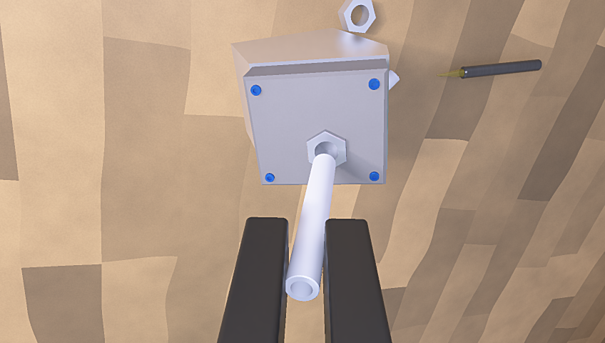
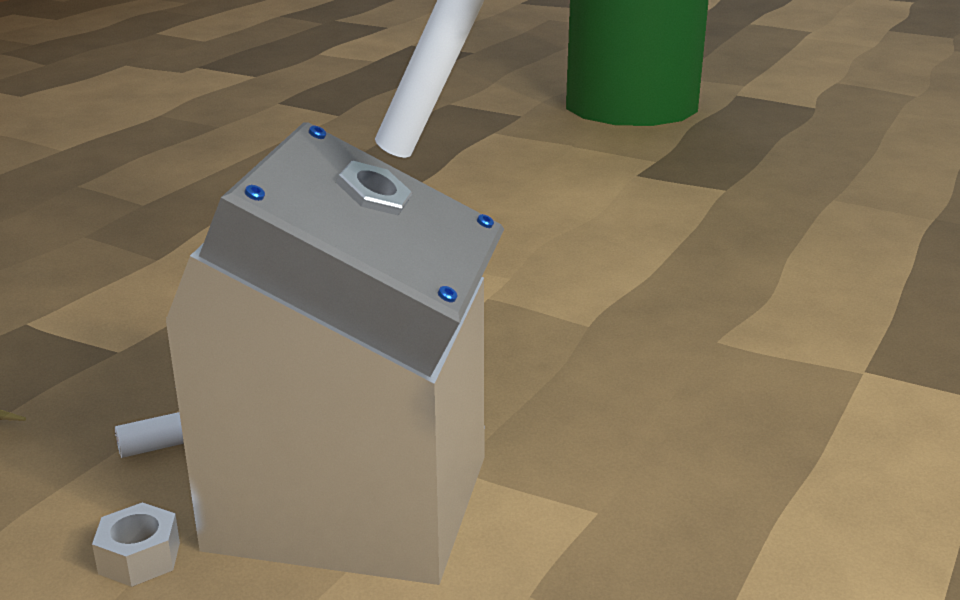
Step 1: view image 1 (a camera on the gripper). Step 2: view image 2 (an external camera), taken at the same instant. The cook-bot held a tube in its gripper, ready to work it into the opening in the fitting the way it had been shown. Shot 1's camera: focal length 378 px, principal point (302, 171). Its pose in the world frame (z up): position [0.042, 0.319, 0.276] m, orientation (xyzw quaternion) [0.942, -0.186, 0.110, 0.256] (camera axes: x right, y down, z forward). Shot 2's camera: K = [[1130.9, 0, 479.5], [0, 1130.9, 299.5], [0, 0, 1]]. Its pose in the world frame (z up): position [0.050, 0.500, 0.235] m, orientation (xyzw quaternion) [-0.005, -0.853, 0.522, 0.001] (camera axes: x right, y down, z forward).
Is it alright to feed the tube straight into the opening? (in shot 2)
Yes. It's lined up and straight, so guide it straight in.
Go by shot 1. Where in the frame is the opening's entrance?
(326, 152)
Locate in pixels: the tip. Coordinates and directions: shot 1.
(324, 163)
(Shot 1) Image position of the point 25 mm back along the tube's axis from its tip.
(318, 197)
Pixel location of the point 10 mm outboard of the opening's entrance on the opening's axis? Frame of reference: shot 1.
(324, 162)
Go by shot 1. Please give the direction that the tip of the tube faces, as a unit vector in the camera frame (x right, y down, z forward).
[0.14, -0.50, 0.85]
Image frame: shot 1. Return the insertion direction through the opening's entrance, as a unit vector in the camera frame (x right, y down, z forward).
[0.14, -0.50, 0.86]
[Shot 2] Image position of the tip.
(393, 146)
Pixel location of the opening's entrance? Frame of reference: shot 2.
(376, 182)
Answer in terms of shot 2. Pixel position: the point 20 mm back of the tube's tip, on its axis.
(425, 75)
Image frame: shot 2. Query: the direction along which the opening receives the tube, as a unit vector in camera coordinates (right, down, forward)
[-0.42, 0.76, 0.49]
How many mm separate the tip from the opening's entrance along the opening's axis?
11 mm
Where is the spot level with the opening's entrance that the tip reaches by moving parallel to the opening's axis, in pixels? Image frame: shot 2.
(376, 182)
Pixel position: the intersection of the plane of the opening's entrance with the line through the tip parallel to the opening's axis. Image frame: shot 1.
(326, 152)
